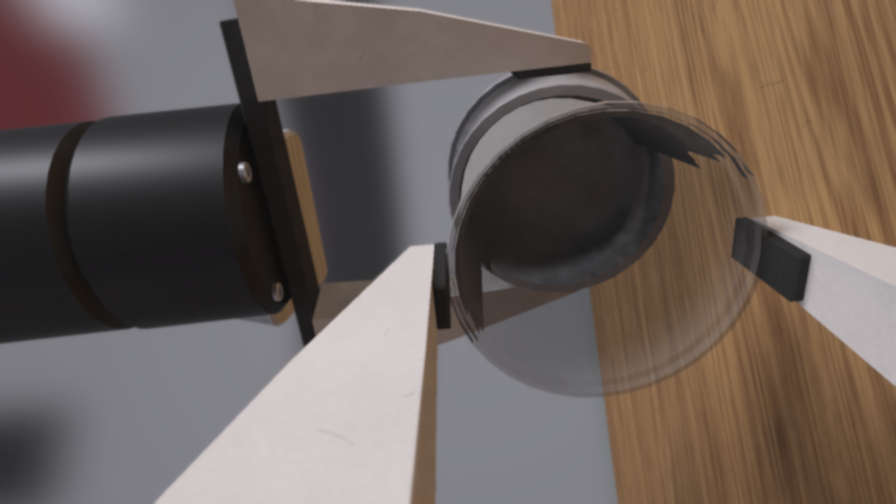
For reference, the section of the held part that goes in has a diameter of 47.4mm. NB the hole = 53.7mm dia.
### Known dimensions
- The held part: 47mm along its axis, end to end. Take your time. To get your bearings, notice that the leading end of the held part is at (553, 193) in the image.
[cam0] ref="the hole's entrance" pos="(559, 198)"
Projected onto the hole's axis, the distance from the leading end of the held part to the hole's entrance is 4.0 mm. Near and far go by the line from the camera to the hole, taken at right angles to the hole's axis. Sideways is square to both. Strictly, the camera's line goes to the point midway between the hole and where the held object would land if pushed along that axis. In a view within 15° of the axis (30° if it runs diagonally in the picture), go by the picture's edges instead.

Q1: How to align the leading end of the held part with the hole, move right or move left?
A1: right
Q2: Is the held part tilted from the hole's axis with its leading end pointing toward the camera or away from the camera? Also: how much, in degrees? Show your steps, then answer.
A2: If it were straight, the held part would be seen about 22° from end-on
It's seen about 19° from end-on
Its rear end leans 22 - 19 = 3° toward the camera, so its leading end points away from the camera
So: 3° away
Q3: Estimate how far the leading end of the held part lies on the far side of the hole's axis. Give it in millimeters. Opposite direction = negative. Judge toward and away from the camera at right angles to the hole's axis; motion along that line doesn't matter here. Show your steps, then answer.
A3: Leading end at (553, 193), hole at (559, 198)
Gap along the axis ≈ 4.0 mm
Pushed straight in, it lands at (552, 187)
Its miss has a component of 12.1 px toward the camera
Scale that way ≈ 3.49 px/mm
Offset = 12.1 / 3.49 = 3.5 mm
So: -3.5
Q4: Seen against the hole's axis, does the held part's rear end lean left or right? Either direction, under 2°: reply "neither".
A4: right
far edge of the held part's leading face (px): (578, 271)
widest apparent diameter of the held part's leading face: 188 px
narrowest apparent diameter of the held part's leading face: 173 px
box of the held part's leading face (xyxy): [462, 98, 646, 276]
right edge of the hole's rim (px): (662, 166)
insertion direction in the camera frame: [0.07, -0.46, 0.88]
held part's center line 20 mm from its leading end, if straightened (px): (563, 225)
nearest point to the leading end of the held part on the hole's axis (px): (561, 203)
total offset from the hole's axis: 3.6 mm
